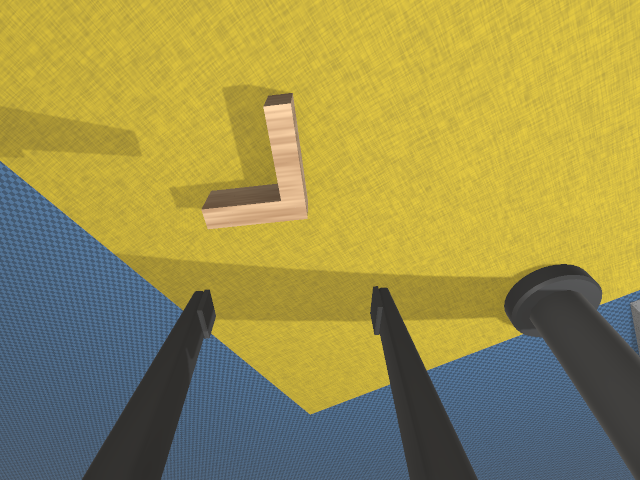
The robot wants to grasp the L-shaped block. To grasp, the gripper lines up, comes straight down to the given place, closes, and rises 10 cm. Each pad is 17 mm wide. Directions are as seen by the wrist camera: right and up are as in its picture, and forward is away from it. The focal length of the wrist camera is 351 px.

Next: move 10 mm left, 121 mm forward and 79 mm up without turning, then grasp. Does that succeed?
Yes

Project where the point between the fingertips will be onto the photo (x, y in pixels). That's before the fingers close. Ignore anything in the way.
(291, 176)

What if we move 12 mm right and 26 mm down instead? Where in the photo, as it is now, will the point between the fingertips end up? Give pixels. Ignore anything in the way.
(318, 357)

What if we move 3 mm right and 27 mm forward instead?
(302, 292)
